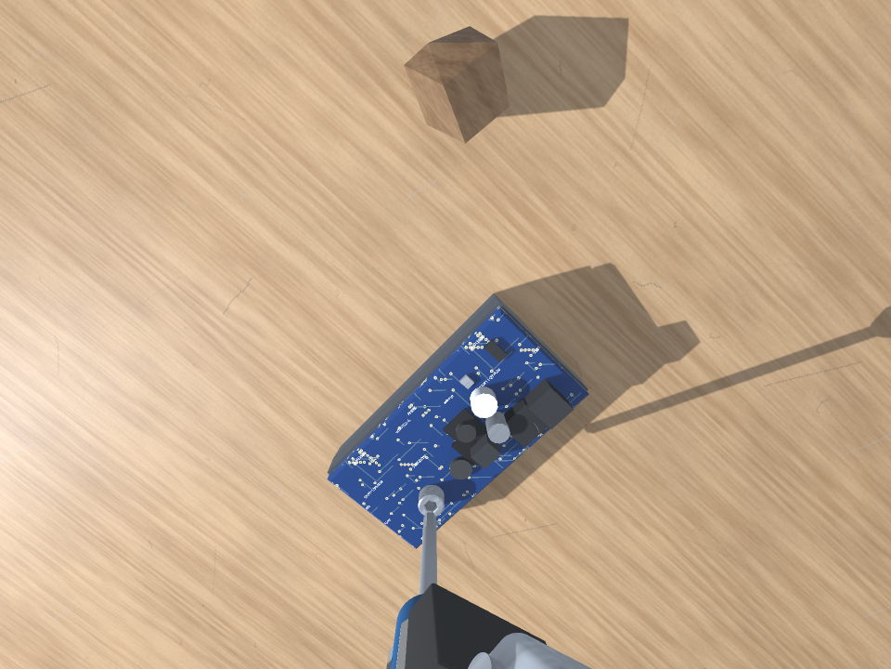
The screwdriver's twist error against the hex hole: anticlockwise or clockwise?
The twist error is anticlockwise.

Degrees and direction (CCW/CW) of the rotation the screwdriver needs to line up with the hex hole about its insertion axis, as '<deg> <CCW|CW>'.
11 CW

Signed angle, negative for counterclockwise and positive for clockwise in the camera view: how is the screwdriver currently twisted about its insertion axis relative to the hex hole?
-11°

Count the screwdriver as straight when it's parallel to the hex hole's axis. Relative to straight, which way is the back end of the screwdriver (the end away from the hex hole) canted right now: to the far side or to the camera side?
Camera side
